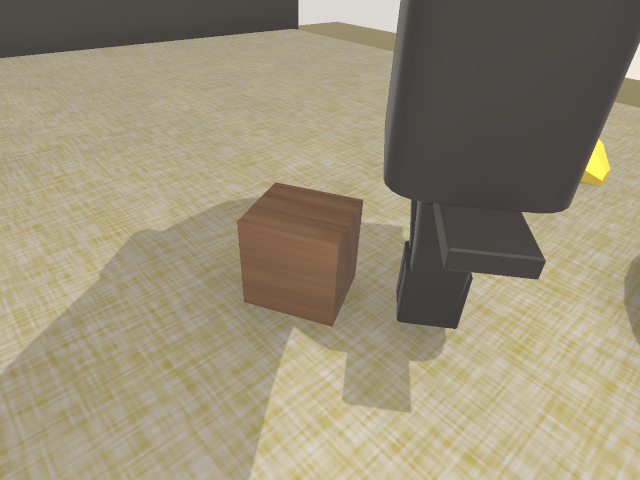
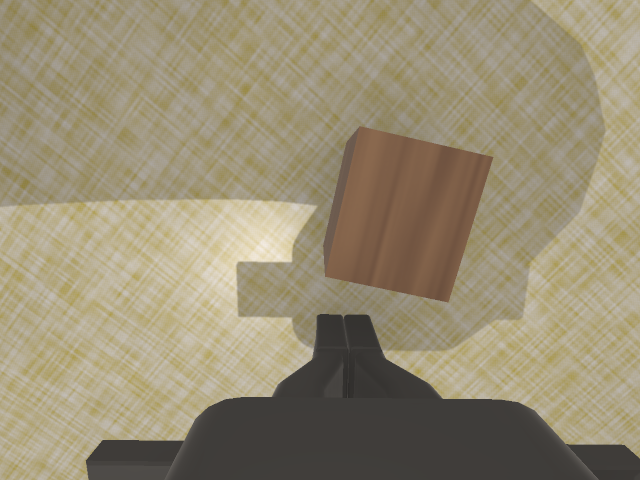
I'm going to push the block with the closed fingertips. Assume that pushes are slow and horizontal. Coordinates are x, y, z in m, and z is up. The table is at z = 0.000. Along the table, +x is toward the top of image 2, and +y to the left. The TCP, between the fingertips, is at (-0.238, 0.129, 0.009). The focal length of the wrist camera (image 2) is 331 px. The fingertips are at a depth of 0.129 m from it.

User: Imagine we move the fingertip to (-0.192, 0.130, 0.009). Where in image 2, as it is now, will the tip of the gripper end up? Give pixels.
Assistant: (341, 224)

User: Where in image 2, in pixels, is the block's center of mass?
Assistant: (389, 210)

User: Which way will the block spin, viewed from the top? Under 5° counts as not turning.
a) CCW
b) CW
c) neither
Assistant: b
